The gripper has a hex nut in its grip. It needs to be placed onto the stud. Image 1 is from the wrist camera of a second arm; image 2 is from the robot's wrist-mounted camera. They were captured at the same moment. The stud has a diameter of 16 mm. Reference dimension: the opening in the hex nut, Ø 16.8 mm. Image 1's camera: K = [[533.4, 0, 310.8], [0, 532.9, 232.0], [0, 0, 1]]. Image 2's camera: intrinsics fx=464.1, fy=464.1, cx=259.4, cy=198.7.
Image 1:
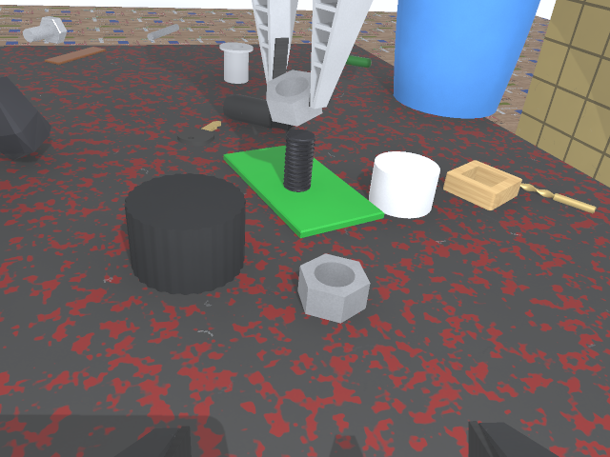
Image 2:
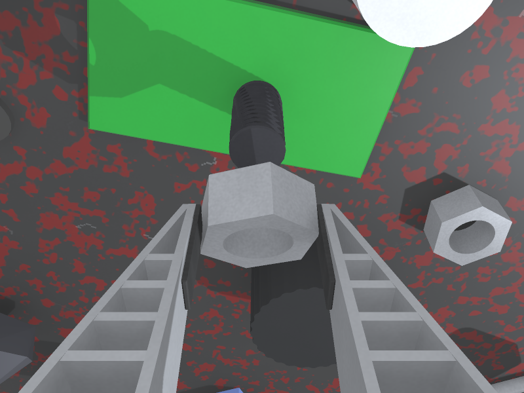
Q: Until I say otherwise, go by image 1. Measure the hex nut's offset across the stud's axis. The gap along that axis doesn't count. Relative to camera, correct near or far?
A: Far
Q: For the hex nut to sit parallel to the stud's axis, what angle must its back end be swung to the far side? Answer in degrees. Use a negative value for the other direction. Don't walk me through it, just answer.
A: 17
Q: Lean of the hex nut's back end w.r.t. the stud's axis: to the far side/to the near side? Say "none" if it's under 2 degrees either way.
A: Near side
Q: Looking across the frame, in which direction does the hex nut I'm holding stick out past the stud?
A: To the left.
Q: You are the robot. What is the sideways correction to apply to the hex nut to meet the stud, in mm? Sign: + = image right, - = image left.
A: +2.9 mm
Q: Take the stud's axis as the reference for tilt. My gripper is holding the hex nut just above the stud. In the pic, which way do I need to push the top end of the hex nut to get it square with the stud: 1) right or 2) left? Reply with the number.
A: 1
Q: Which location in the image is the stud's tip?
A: [301, 134]
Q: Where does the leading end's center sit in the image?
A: [297, 108]
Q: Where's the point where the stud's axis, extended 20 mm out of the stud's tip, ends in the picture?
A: [304, 97]
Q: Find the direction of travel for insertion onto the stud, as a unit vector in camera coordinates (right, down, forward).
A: [-0.09, 0.84, 0.53]
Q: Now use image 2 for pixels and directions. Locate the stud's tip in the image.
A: [257, 151]
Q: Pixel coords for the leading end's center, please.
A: [256, 194]
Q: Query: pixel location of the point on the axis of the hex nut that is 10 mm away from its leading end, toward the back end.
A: [257, 230]
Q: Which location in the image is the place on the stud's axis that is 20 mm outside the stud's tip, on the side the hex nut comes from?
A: [257, 195]
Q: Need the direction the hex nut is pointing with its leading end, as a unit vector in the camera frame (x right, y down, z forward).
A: [-0.04, -0.86, 0.51]
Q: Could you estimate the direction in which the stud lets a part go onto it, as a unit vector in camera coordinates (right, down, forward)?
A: [0.00, -0.60, 0.80]
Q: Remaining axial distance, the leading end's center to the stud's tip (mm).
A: 14.7 mm
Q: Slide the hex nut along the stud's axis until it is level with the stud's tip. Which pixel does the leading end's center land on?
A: [256, 163]
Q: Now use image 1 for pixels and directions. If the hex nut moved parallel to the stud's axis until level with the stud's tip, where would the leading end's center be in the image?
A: [295, 135]
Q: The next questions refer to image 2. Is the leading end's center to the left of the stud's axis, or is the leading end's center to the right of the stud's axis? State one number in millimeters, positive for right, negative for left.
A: -0.2
